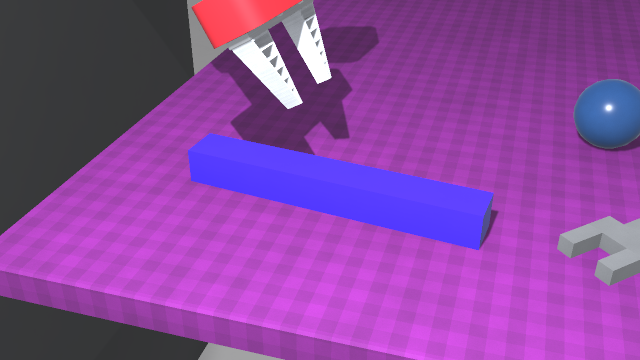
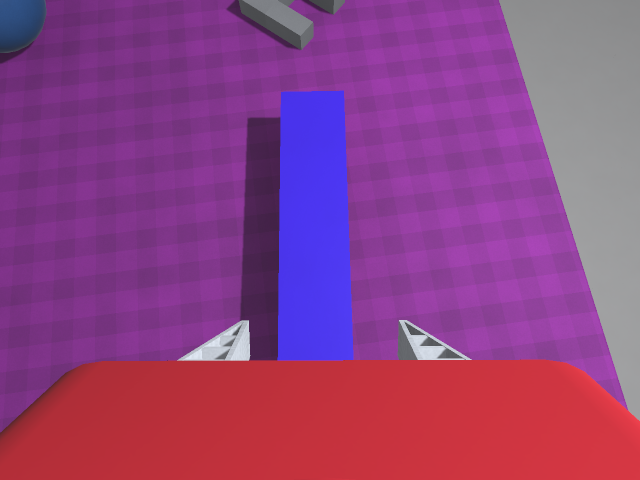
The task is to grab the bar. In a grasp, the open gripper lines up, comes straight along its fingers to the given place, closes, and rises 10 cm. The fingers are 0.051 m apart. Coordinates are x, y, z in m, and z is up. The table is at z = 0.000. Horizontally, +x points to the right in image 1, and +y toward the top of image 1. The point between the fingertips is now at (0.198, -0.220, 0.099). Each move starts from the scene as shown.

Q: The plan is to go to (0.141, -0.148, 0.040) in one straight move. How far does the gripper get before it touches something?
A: All the way

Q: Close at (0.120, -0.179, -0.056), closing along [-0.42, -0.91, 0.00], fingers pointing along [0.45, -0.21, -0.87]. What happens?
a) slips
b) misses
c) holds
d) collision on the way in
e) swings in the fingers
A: d

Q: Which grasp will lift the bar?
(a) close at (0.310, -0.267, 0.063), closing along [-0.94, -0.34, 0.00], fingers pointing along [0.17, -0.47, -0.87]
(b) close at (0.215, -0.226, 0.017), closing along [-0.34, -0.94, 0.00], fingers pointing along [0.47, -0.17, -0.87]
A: (b)

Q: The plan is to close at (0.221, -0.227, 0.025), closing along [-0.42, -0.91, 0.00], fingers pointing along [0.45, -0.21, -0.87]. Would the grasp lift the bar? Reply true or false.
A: true

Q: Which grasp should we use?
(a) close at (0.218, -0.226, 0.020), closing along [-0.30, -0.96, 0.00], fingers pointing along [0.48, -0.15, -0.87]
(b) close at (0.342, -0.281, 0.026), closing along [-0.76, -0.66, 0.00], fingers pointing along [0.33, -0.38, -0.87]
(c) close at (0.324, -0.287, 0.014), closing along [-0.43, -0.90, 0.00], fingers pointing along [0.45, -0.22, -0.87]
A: (a)

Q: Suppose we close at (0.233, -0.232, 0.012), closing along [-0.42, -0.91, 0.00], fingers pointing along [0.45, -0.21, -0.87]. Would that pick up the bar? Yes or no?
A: Yes

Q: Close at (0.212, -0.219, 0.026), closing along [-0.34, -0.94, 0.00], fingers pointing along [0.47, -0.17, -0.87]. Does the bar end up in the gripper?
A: Yes.

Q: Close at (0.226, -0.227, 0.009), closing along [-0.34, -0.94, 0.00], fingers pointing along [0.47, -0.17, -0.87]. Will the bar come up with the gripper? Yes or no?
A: Yes
